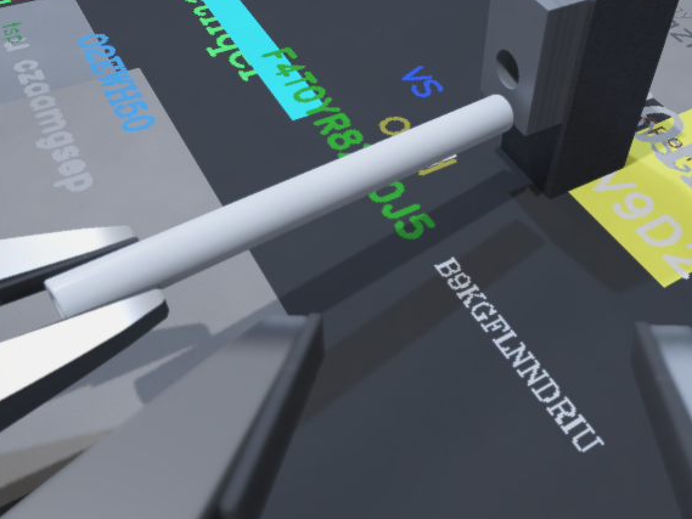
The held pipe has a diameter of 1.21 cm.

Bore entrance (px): (507,69)
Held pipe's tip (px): (499,113)
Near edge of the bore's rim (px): (517,65)
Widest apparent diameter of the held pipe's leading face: 38 px
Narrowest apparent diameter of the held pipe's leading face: 24 px
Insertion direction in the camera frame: [0.83, -0.36, 0.42]
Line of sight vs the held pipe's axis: 51°
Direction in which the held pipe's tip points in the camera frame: [0.73, -0.40, 0.55]
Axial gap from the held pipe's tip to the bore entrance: 3.5 mm
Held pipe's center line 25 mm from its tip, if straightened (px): (431,136)
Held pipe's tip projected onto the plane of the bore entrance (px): (508,109)
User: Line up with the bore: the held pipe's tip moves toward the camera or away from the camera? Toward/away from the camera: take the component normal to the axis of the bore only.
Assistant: Toward
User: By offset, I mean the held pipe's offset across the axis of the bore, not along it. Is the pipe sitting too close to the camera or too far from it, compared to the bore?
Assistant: Too far
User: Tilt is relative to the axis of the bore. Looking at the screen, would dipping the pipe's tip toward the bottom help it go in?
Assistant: Yes
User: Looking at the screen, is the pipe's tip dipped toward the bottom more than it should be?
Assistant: No
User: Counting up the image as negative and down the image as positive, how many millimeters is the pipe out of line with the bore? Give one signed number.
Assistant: +12.0 mm
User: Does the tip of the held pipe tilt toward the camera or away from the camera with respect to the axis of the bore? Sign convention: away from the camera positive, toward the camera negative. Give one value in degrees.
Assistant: 10
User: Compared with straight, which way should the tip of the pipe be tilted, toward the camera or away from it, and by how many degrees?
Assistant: Toward the camera, 10°
